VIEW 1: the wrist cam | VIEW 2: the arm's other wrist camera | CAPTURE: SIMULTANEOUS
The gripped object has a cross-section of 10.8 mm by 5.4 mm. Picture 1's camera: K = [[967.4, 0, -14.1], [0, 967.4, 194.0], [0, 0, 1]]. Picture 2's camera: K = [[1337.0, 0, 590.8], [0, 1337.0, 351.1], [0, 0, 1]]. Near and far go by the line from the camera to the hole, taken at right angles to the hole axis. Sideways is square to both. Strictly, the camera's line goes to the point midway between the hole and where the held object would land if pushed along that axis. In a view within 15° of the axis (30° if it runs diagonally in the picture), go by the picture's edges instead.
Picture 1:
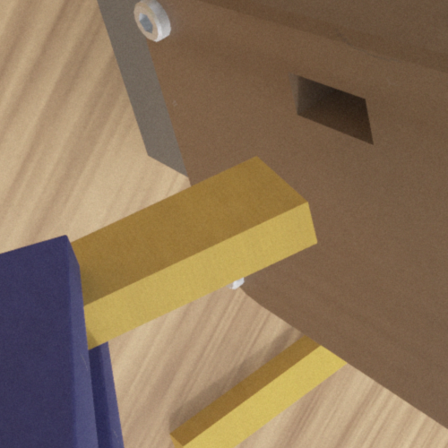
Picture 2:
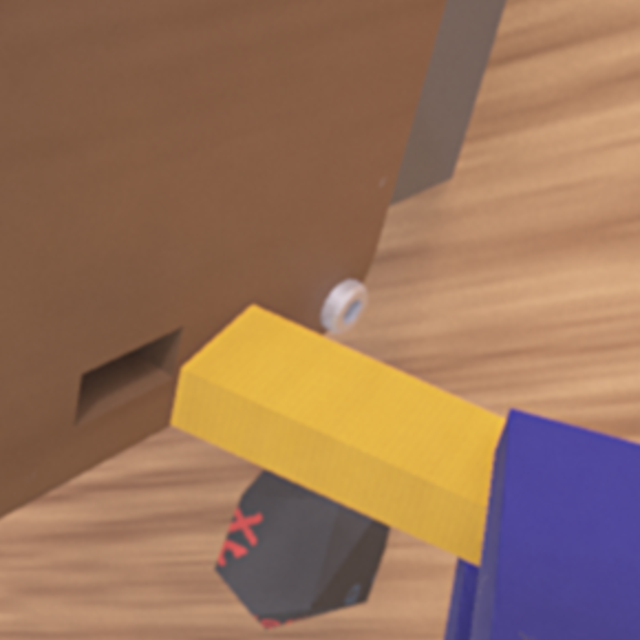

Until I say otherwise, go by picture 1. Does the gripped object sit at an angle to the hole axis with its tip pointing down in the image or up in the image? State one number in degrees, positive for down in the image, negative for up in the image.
8
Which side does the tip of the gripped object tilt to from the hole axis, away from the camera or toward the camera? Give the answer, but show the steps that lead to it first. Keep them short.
If it were straight, the gripped object would be seen about 63° from end-on
It's seen about 73° from end-on
Its back end leans 73 - 63 = 10° away from the camera, so its tip points toward the camera
Final answer: toward
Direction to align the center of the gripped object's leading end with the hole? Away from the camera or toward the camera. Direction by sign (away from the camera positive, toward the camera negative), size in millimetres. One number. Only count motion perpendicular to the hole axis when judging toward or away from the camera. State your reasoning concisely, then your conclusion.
Picture 1: tip at (286, 197), hole at (329, 107)
Picture 2: tip at (212, 362), hole at (129, 376)
Let g be the gap along the axis, d the offset away from picture 1's camera, and s the offset downward in picture 1
s ≈ 5.3 mm
In picture 1 it looks 8.8 mm out along the axis: 0.85 g + 0.52 d - 0.02 s = 8.8
In picture 2 it looks -4.4 mm across the axis (down is positive): -1.0 d - 0.08 s = -4.4
Solving: g = 8.0 mm, d = 4.0 mm
Final answer: -4.0
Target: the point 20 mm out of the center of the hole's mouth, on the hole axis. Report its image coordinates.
(177, 206)
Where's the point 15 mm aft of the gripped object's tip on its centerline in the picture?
(157, 258)
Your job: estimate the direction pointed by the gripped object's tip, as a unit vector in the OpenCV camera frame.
[0.91, -0.42, 0.02]
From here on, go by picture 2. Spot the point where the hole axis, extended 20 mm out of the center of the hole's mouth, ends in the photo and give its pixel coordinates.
(318, 506)
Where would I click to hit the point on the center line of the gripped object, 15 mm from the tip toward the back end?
(387, 442)
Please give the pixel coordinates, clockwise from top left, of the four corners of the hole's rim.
(81, 374), (183, 326), (173, 378), (73, 429)
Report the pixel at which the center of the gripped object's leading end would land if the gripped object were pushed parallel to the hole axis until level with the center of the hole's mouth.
(137, 312)
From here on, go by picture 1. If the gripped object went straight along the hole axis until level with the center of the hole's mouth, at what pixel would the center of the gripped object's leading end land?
(342, 160)
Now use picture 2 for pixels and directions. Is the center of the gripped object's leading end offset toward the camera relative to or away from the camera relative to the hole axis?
toward
